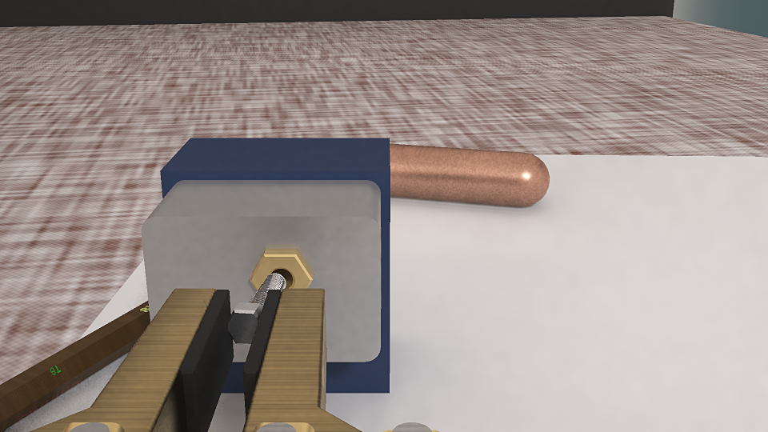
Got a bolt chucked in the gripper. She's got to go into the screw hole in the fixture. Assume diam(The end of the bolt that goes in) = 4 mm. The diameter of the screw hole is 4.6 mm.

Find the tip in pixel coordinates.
[276, 282]
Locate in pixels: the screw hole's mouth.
[280, 280]
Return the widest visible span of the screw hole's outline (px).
24
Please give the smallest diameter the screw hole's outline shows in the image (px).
22
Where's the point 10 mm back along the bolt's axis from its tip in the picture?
[261, 304]
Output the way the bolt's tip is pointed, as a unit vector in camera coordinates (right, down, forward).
[0.14, -0.31, 0.94]
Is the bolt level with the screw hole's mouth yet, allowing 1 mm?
no
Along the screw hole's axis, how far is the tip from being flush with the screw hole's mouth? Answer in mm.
7 mm
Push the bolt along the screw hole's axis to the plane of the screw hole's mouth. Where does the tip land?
[280, 268]
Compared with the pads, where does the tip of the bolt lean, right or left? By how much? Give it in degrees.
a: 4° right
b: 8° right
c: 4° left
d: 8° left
b
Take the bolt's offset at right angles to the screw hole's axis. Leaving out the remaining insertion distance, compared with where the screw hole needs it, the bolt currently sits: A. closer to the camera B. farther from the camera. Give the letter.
A
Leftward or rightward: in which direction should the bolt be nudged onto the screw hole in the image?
Rightward
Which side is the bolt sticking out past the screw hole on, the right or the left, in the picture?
left
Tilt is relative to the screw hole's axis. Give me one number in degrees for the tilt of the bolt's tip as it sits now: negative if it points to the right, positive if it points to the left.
-8°
